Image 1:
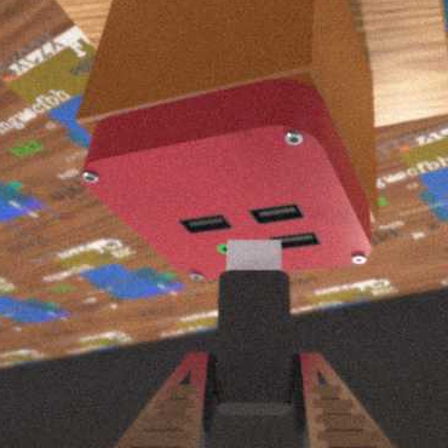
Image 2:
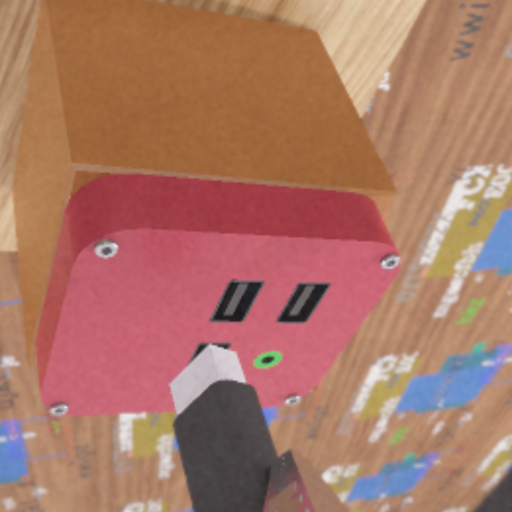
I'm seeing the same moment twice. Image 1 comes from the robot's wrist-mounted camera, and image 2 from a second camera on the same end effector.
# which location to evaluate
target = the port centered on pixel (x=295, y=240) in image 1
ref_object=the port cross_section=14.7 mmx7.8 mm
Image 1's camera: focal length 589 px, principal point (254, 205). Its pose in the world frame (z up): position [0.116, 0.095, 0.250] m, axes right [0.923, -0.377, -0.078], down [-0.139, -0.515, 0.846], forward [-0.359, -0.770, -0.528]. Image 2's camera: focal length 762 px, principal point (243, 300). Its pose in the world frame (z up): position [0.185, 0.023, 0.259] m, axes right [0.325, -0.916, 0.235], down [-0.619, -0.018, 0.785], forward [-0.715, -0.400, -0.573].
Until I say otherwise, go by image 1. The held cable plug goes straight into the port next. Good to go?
Not yet. Swing the held cable plug's tail end 4° to the left, pivoting on its tip. Roll it 22° anticlockwise, as seen from its tail end. Shift the held cable plug 12.1 mm to the right and 26.7 mm further from the camera. Then slide it straight in.
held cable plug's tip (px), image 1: (254, 246)
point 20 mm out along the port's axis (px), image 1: (292, 297)
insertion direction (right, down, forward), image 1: [0.08, -0.85, 0.53]
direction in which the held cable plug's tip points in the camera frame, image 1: [0.00, -0.83, 0.56]
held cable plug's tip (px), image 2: (202, 367)
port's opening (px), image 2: (302, 303)
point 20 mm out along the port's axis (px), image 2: (327, 372)
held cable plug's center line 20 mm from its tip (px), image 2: (225, 446)
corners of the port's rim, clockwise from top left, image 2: (299, 283), (329, 284), (305, 321), (277, 321)
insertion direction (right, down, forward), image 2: [-0.24, -0.79, 0.57]
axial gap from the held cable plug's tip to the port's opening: 17.2 mm
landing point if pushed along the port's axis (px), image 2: (187, 304)
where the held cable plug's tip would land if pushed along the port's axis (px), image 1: (258, 194)

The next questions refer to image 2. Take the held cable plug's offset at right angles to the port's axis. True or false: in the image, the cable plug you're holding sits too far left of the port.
True

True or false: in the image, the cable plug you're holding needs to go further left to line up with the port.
False

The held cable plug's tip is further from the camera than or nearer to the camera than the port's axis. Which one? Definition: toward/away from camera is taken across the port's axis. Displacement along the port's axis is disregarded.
nearer

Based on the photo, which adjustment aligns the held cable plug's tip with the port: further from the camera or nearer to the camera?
further

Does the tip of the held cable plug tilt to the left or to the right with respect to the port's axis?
left
